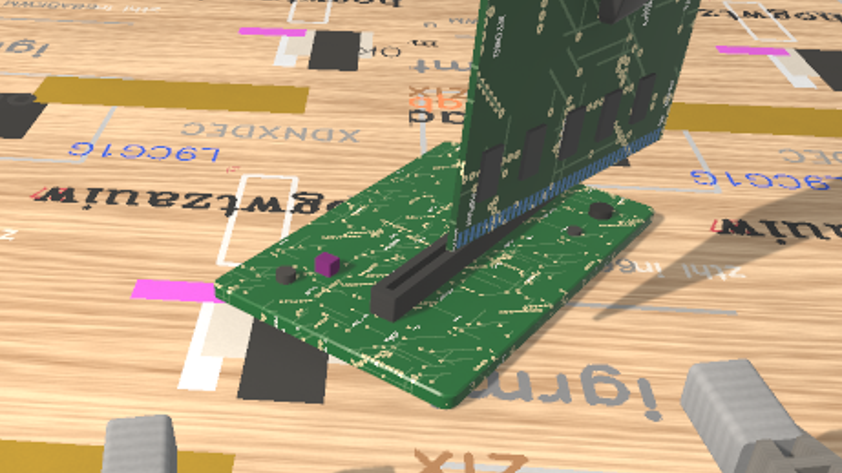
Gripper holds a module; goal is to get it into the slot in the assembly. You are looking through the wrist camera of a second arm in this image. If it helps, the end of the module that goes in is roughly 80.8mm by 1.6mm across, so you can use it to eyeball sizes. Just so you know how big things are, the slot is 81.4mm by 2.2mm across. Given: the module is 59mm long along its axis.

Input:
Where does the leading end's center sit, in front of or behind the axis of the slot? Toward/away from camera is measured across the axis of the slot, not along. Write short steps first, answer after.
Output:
Leading end at (564, 189), slot at (477, 223)
Gap along the axis ≈ 23.6 mm
Pushed straight in, it lands at (546, 276)
Its miss has a component of 43.2 px toward the viewer
Scale that way ≈ 2.0 px/mm
Offset = 43.2 / 2.0 = 21.6 mm
=> in front
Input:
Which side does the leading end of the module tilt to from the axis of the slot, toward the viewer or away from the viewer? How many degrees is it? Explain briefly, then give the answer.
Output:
Leading end at (564, 189)
30 mm back along its center line: (593, 58)
If it were straight, that would be at (591, 57)
The difference has a component of 0.7 px toward the viewer
At about 1.67 px/mm, that's 0.7 / 1.67 = 0.4 mm
Its upper end leans asin(0.4 / 30) = 1° that way, so its leading end points away from the viewer
=> away, 1 degree
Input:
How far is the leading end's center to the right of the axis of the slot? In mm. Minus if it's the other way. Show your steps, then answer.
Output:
Leading end at (564, 189), slot at (477, 223)
Gap along the axis ≈ 23.6 mm
Pushed straight in, it lands at (546, 276)
Its miss has a component of 76.9 px to the right
Scale that way ≈ 4.01 px/mm
Offset = 76.9 / 4.01 = 19.2 mm
=> 19.2
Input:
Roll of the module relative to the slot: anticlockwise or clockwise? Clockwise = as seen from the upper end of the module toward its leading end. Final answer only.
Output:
clockwise
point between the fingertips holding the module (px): (605, 11)
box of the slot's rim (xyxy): [388, 171, 551, 288]
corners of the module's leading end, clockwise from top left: (451, 246), (651, 139), (657, 141), (457, 249)
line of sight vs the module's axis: 63 degrees
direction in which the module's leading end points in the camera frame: [-0.03, 0.77, 0.64]
